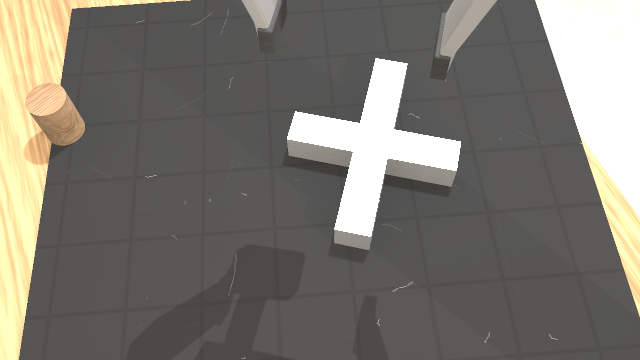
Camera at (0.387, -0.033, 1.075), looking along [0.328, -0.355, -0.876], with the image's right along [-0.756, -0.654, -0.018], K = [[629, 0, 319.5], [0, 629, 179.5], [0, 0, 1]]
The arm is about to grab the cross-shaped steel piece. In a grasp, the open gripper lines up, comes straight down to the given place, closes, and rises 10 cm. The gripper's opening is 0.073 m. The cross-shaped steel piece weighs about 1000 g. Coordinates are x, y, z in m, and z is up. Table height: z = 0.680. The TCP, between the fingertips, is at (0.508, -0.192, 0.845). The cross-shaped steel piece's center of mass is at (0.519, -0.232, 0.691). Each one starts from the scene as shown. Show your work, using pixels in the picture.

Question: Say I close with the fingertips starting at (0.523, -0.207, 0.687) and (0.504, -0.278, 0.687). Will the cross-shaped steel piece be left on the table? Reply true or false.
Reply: Open fingertips: (346, 171) and (426, 122)
Their height above the table: 0.007 m
Way in: a finger hits the cross-shaped steel piece at (350, 178).
Answer: true

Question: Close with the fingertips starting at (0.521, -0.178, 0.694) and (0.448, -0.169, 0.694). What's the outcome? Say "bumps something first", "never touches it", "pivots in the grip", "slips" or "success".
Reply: Open fingertips: (321, 196) and (397, 271)
Their height above the table: 0.014 m
Way in: clear.
The fingers overlap it by 0.008 m from their tips.
Width at the pads: 0.036 m
Once gripped, the pads press on it about 20° from head-on.
Weight: about 1000 g
Center of mass: (372, 148), 0.063 m horizontally from the middle of where it's gripped
That's more twist than the pads can resist.
Answer: pivots in the grip
